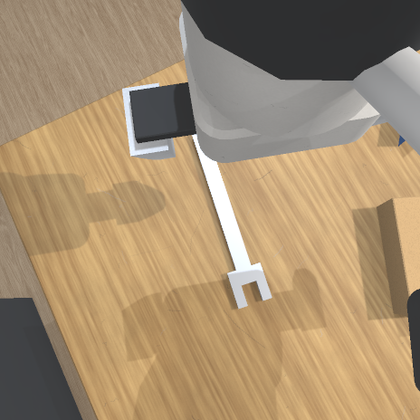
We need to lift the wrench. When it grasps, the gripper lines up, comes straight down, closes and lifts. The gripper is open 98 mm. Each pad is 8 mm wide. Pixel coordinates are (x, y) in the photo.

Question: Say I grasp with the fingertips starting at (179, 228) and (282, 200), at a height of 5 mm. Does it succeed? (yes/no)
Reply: yes
